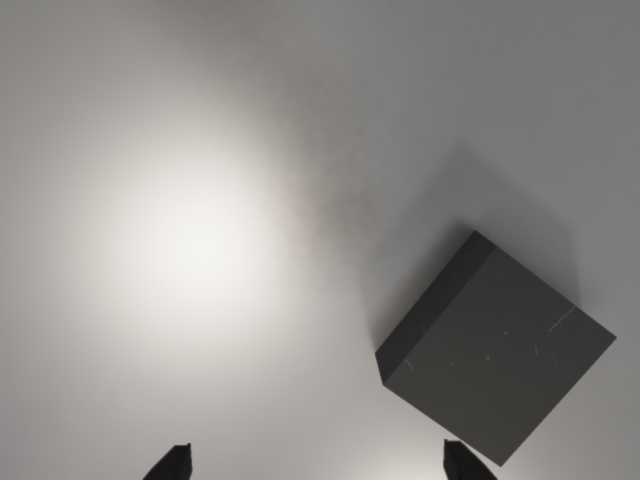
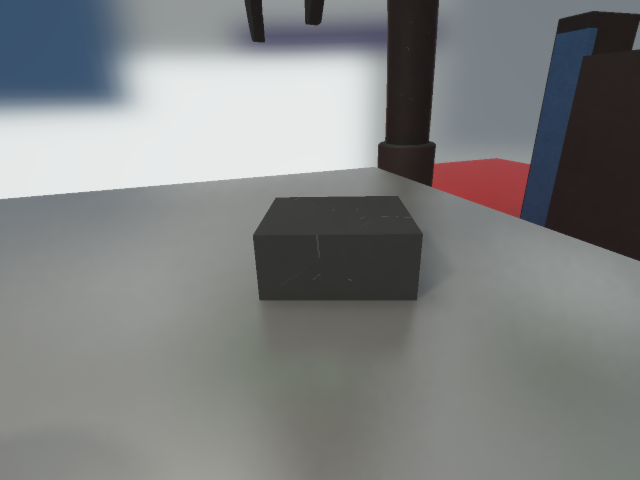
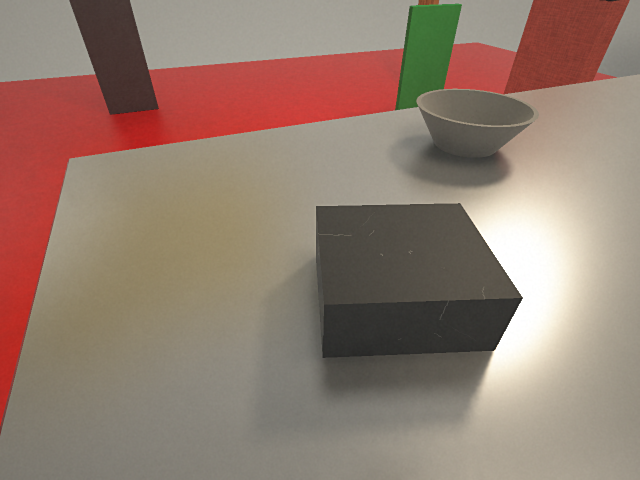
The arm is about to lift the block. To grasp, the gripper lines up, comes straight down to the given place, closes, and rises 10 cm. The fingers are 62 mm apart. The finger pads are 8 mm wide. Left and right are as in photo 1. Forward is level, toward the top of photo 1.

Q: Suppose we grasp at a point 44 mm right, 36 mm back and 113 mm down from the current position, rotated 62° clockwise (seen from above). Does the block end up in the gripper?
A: No
